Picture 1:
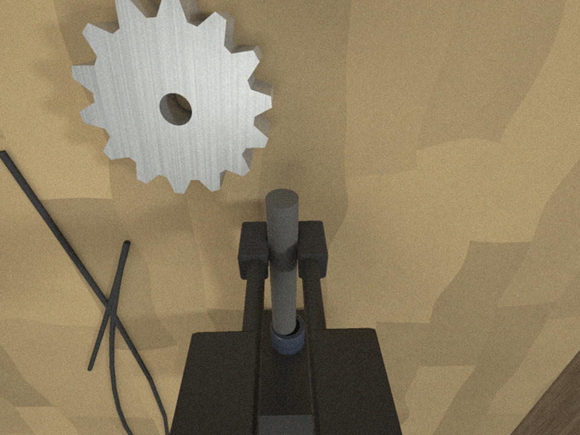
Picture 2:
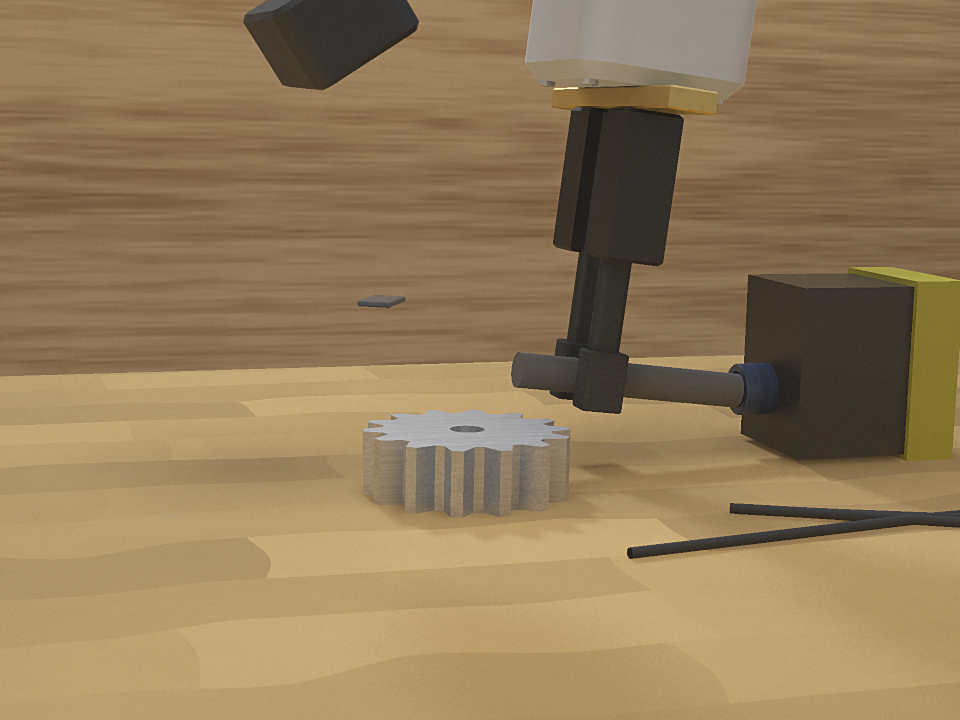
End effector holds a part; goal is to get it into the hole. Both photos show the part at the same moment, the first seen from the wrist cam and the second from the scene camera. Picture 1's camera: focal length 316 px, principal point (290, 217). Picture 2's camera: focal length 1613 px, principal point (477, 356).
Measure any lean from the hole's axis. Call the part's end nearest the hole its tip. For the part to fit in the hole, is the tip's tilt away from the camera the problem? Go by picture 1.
Yes
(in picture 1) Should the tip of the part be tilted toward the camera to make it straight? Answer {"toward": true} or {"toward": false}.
{"toward": true}
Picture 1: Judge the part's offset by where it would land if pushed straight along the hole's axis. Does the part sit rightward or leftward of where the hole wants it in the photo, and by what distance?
Leftward, 2 mm
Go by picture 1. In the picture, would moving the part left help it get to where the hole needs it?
No
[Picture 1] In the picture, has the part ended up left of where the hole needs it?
Yes
